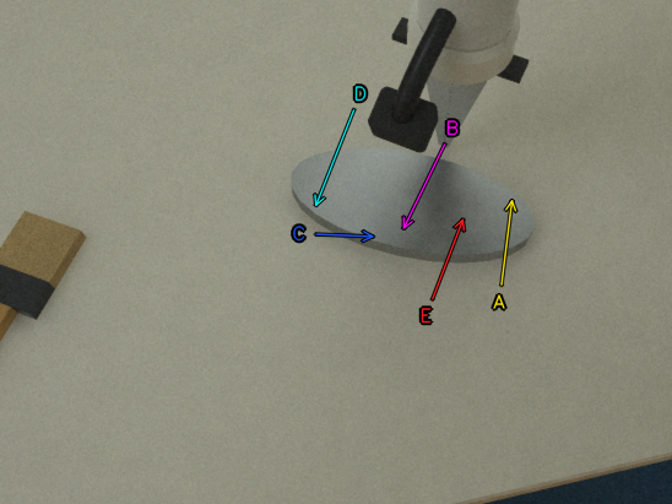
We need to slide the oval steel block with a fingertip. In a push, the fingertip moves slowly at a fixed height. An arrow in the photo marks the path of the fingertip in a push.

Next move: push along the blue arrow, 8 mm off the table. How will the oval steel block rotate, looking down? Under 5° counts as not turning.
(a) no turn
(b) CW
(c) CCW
a
